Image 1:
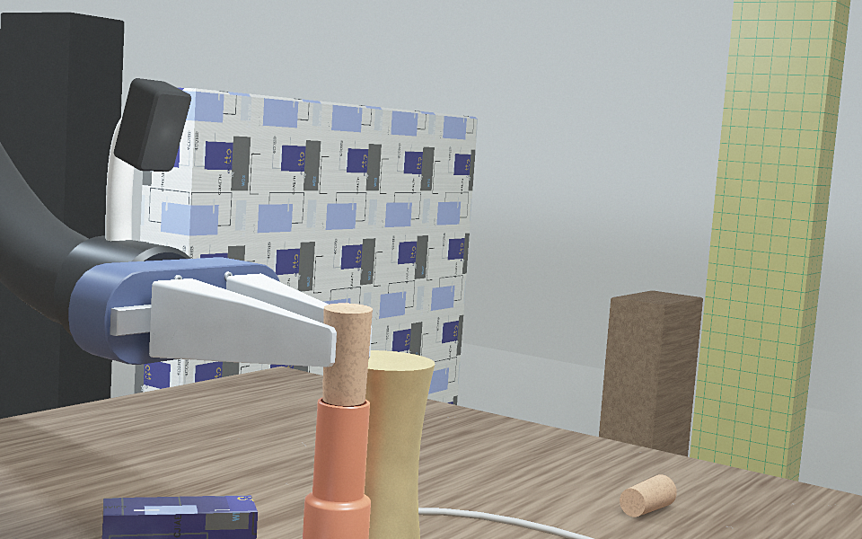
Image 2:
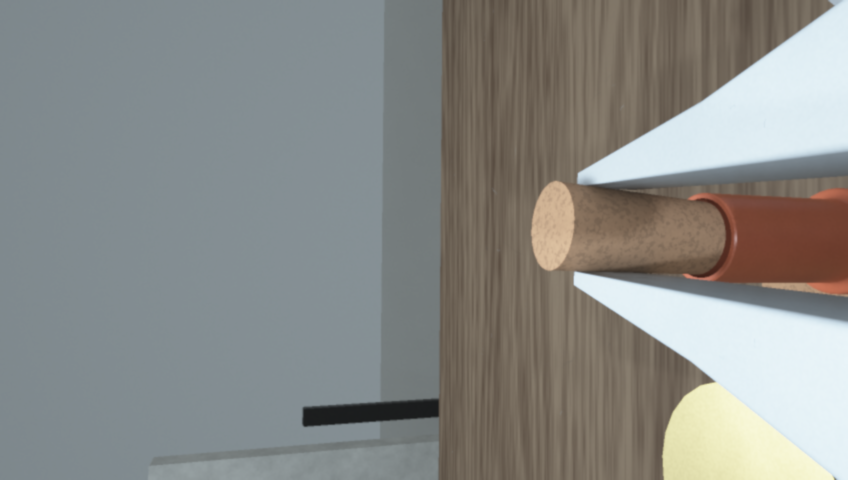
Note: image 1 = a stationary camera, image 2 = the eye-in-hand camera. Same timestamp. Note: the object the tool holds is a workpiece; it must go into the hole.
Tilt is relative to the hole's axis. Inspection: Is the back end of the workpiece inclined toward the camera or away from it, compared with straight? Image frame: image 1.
The back end is inclined 3° toward the camera.
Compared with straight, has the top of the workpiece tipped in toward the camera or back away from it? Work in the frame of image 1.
It has tipped 3 degrees in toward the camera.
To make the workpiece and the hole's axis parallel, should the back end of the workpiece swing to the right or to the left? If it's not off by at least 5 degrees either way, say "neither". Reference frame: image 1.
neither
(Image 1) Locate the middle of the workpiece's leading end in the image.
(343, 399)
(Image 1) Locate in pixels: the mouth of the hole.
(343, 401)
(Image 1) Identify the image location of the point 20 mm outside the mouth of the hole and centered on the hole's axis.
(346, 359)
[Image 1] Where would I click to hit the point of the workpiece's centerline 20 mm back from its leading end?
(345, 358)
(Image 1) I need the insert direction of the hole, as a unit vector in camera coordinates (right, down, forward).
[-0.07, 0.99, 0.12]
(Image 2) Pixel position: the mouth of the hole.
(699, 238)
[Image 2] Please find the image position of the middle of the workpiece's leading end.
(697, 238)
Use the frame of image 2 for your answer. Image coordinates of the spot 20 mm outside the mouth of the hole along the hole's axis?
(637, 236)
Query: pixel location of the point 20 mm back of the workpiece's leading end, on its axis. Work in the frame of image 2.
(634, 232)
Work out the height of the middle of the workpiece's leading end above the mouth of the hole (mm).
0.7
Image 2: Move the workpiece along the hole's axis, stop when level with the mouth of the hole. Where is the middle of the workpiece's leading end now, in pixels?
(699, 238)
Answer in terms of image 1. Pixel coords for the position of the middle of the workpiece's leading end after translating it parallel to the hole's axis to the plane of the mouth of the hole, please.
(343, 401)
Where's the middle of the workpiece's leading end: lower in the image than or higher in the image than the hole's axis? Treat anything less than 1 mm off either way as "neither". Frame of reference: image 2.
neither
